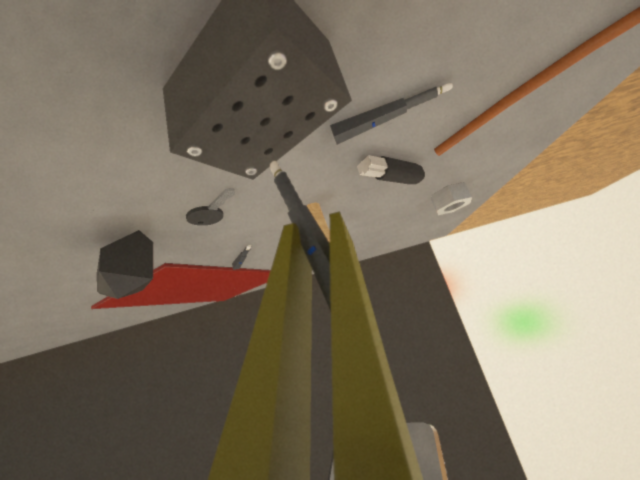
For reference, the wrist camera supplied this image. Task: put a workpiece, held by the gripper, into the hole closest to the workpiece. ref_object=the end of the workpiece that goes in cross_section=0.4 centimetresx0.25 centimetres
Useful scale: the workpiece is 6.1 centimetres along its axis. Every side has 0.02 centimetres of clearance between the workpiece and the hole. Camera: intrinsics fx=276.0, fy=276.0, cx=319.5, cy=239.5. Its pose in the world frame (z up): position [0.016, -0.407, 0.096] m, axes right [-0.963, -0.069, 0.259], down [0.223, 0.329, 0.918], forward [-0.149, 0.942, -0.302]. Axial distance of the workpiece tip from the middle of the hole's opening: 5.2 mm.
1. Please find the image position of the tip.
(273, 163)
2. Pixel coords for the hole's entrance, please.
(268, 151)
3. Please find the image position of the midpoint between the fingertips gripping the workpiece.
(320, 231)
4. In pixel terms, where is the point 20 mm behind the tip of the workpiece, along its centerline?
(293, 203)
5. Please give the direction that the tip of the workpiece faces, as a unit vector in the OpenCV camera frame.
[-0.43, -0.80, 0.42]
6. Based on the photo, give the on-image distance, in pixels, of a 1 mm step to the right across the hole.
2.7
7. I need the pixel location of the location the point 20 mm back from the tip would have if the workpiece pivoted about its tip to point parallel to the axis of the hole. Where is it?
(284, 211)
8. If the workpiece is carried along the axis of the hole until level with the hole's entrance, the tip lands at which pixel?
(270, 152)
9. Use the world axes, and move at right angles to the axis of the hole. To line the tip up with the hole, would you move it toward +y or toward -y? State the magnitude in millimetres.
-y, 0.7 mm
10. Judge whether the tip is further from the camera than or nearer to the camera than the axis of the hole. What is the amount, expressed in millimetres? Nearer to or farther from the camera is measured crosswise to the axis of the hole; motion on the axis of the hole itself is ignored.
Further, 0.8 mm
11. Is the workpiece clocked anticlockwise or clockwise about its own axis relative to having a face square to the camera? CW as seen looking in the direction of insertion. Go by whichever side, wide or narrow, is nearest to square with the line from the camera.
Anticlockwise
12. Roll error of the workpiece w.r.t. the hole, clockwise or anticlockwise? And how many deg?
Hard to tell from this view: probably between 5° clockwise and 30° anticlockwise. I'd look again from closer, or from another side.
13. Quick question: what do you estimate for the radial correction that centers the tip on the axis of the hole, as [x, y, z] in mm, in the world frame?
[0.5, -0.7, 0.0]
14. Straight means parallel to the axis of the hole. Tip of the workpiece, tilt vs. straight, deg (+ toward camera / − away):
-9°
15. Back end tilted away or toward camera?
toward
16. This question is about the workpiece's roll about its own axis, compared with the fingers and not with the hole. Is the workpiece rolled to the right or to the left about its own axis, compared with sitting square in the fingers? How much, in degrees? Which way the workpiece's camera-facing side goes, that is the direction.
Unclear from this view: somewhere between 32° left and 3° right. I'd look again from closer, or from another side.
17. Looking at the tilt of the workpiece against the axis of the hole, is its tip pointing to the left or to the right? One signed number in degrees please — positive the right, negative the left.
-11
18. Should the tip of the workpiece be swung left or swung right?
It should be swung right.
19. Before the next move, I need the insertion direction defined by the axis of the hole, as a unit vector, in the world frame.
[0.00, 0.00, -1.00]
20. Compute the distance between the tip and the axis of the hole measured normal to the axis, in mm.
0.9 mm
